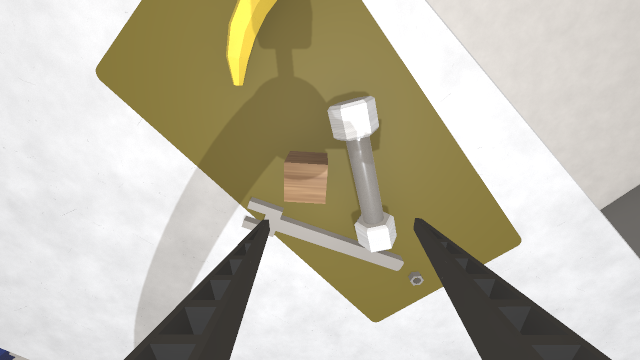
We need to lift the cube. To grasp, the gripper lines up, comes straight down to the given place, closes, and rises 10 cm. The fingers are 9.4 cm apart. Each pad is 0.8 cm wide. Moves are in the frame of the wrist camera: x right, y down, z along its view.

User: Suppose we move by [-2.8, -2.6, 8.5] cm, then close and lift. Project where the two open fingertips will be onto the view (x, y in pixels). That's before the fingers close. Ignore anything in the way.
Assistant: [260, 182] and [352, 181]

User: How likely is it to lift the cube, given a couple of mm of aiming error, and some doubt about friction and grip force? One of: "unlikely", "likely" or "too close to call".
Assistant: likely

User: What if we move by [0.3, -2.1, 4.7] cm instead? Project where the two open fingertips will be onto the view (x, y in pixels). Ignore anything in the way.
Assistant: [285, 189] and [395, 188]

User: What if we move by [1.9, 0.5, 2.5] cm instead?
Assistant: [301, 225] and [425, 224]

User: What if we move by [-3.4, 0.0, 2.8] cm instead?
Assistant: [234, 217] and [355, 216]

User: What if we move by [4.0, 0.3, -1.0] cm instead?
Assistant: [331, 233] and [487, 232]

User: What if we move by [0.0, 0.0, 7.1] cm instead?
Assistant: [285, 210] and [383, 209]

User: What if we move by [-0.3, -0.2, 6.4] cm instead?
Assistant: [281, 209] and [382, 208]

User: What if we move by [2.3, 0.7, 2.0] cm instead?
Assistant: [306, 228] and [434, 227]

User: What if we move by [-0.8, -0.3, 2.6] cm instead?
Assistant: [266, 213] and [389, 212]
